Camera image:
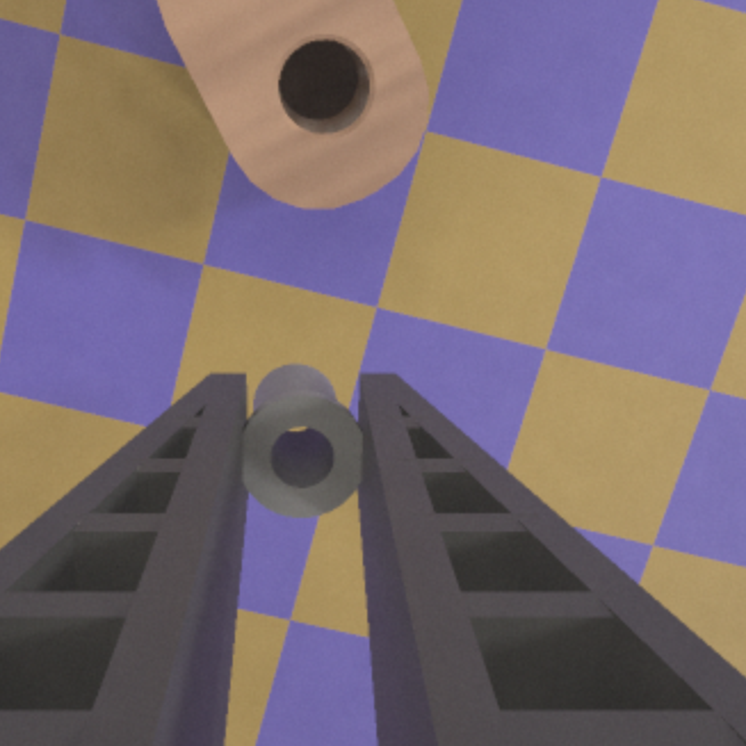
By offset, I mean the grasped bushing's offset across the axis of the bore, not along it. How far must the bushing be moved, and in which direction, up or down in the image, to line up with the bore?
37.3 mm up
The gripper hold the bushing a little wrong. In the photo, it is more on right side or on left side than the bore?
Left side
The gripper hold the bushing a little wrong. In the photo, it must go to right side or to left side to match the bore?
Right side
